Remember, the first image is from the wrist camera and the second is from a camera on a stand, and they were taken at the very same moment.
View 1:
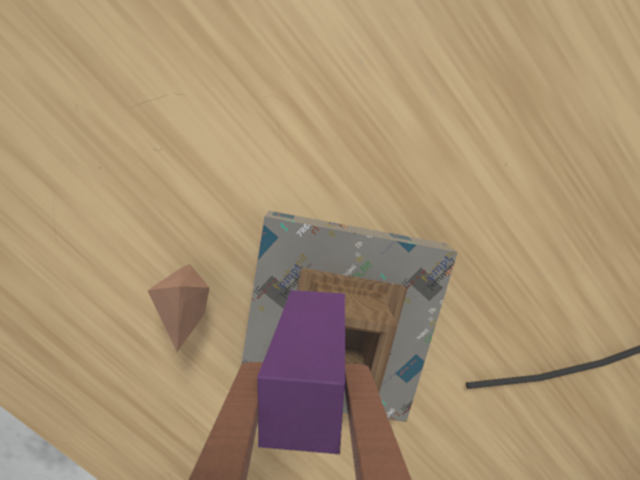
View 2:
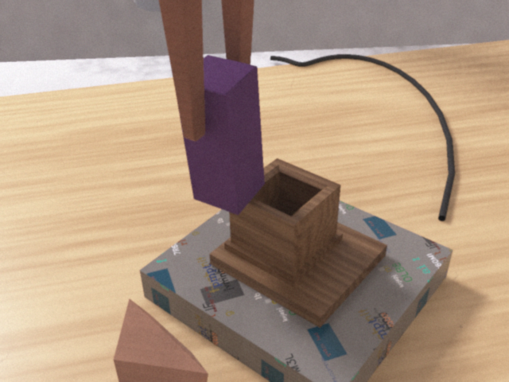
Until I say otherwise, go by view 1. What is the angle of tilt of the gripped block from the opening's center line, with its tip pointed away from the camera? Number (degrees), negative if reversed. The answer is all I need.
0.7
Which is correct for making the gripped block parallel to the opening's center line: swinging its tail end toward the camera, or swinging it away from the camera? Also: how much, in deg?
Away, 0.7 deg
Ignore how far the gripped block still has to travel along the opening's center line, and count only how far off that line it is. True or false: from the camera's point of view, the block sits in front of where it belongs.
True
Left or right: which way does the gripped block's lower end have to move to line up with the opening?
Right
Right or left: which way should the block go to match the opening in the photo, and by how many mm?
Right, 11.0 mm
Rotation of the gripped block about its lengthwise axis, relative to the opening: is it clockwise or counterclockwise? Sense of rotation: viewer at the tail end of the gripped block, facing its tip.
Counterclockwise
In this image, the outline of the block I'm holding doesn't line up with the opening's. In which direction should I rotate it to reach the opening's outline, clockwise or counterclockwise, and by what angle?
Clockwise, 8.7°.
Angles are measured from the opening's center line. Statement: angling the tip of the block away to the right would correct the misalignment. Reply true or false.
false
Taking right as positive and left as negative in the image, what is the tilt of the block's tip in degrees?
5.2°
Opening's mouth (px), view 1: x=349, y=355
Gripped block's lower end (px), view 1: x=316, y=316
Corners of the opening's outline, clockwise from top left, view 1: x=328, y=327, x=381, y=336, x=369, y=382, x=317, y=374
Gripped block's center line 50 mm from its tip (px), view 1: x=301, y=407
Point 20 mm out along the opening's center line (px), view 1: x=355, y=388
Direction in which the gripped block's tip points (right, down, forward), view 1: [0.07, -0.25, 0.97]
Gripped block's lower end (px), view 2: x=229, y=192
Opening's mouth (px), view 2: x=284, y=189
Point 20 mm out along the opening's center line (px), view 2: x=285, y=146
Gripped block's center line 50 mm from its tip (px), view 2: x=216, y=82
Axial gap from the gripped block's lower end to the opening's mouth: 1.1 mm
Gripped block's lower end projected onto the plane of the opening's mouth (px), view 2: x=229, y=194
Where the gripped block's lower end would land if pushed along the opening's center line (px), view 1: x=316, y=314
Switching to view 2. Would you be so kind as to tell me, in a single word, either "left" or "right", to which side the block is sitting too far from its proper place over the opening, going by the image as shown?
left
